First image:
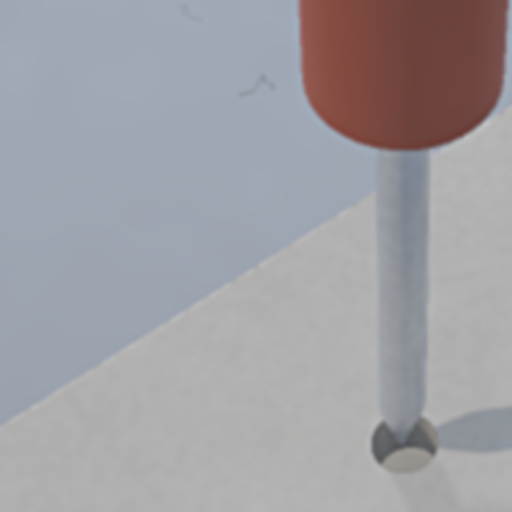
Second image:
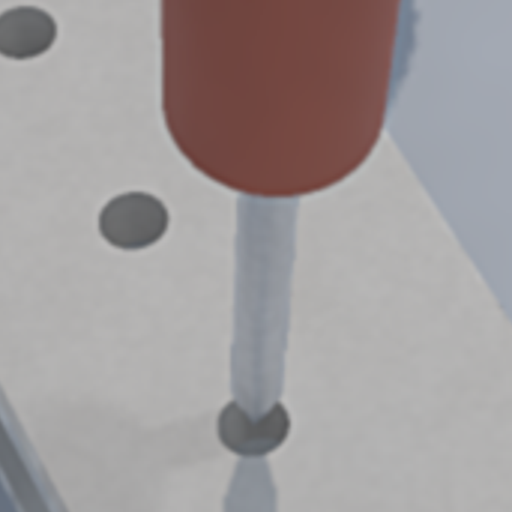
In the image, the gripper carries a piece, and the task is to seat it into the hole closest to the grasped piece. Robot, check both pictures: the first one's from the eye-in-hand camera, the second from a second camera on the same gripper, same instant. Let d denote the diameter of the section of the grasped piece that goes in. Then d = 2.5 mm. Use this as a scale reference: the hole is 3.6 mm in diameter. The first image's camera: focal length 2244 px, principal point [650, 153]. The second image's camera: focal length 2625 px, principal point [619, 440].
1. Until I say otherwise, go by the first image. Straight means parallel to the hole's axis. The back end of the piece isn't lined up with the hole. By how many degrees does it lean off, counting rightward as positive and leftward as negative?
+5.0°
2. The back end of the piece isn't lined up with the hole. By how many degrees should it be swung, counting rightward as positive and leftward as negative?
-5.0°
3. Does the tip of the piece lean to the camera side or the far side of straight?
It leans to the camera side, by 6.2°.
